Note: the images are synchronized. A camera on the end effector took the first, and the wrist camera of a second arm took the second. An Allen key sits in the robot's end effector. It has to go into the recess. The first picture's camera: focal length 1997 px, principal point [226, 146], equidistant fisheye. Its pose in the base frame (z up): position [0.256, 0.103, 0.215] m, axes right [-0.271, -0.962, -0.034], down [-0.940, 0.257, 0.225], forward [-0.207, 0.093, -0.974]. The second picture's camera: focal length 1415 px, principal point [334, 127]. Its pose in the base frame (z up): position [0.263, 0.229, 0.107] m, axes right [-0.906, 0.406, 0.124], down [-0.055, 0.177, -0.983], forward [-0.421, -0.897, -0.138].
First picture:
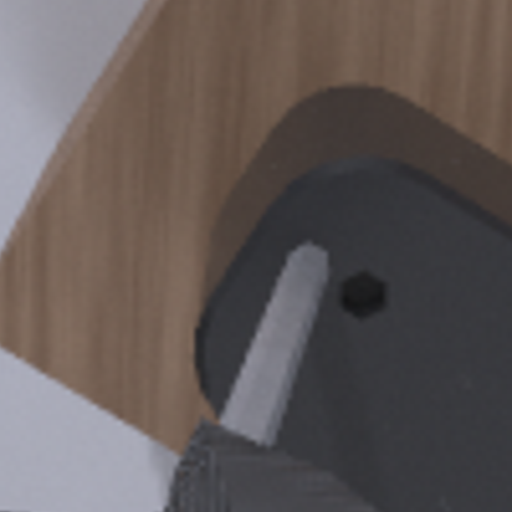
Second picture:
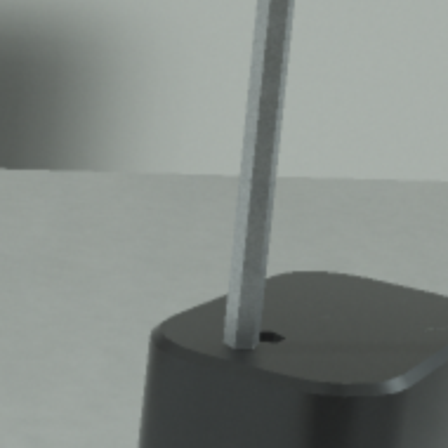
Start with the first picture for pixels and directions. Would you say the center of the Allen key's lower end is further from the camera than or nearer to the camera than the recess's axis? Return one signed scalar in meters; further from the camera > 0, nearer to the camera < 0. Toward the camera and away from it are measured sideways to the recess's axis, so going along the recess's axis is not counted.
-0.003
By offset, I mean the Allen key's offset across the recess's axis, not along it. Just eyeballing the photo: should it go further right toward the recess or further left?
It should go further right.
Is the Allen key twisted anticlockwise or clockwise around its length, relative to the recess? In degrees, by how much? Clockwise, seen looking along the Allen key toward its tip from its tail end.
Unclear from this view: probably between 7° clockwise and 21° anticlockwise. A closer look or another angle would help.
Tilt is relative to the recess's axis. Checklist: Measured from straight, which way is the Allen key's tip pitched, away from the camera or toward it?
The tip is pitched 2° away from the camera.
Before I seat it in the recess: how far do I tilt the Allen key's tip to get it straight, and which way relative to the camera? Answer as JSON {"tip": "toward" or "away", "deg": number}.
{"tip": "toward", "deg": 2}
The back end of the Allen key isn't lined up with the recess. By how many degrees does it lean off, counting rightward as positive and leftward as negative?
-6°
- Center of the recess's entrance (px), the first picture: [363, 295]
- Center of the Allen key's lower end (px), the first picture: [309, 262]
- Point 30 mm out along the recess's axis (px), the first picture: [378, 438]
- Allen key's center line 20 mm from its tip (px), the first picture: [281, 338]
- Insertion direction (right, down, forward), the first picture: [0.03, -0.22, 0.97]
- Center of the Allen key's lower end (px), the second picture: [240, 344]
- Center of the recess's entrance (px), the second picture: [264, 336]
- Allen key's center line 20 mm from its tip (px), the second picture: [262, 134]
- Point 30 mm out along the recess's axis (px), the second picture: [303, 21]
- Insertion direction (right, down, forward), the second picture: [-0.12, 0.98, 0.14]
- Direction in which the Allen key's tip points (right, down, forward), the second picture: [-0.11, 0.96, 0.24]
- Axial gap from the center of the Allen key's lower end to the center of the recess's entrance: 0.000 m
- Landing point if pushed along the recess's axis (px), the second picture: [240, 347]
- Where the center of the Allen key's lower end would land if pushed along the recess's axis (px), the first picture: [309, 261]
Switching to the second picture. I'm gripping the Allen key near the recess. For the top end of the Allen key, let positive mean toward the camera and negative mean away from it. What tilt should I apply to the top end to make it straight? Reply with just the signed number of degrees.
-6
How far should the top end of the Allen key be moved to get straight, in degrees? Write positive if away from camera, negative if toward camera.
+6°
